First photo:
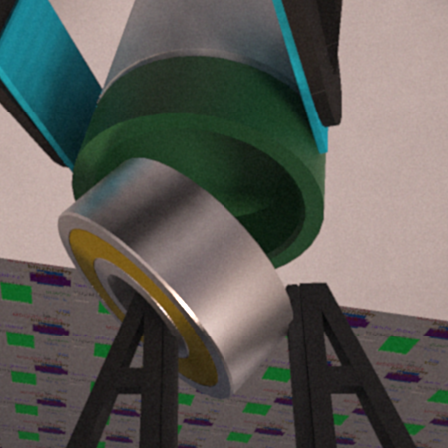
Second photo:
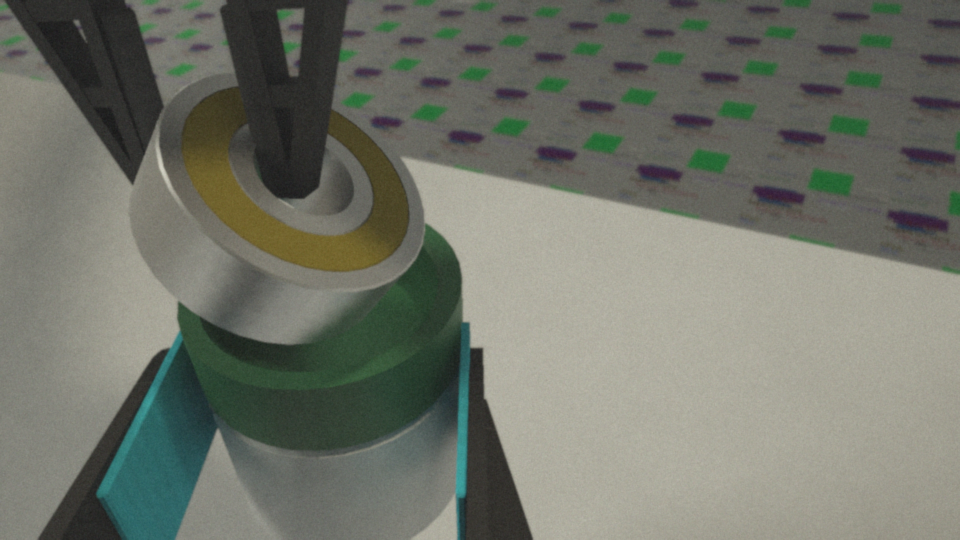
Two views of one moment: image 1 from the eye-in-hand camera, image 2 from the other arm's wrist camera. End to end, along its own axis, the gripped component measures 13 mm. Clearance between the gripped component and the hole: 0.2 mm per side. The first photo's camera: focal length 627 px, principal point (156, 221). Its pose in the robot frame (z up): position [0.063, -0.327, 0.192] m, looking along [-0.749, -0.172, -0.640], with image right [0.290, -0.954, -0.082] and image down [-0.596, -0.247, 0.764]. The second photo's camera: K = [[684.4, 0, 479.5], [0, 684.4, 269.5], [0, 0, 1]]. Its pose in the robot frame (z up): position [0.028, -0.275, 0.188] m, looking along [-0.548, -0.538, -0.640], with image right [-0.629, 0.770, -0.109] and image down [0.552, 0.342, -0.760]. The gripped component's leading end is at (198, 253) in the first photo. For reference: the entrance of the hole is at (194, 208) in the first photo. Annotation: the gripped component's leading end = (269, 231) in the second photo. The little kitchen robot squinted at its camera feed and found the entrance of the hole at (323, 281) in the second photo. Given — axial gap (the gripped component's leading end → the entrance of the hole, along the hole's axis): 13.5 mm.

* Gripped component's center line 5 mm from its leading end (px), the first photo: (175, 274)
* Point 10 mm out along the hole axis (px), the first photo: (184, 255)
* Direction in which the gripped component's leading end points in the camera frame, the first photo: [0.70, -0.63, 0.35]
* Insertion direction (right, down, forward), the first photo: [0.18, -0.78, 0.60]
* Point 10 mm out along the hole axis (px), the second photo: (313, 230)
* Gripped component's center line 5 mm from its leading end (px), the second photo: (283, 209)
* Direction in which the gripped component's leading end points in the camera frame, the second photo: [-0.56, 0.55, 0.62]
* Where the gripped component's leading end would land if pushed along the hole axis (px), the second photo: (286, 303)
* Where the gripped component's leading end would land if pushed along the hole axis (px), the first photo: (210, 186)
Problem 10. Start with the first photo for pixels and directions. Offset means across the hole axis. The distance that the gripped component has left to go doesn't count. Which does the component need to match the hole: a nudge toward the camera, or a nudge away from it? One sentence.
It needs a nudge away from the camera.
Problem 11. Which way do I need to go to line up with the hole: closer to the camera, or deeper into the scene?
Deeper into the scene.
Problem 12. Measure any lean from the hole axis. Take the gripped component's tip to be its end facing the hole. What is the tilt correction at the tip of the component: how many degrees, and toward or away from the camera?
10° away from the camera
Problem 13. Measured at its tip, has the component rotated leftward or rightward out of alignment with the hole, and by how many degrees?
Rightward, 33°
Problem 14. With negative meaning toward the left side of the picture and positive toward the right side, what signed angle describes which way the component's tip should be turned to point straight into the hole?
-33°
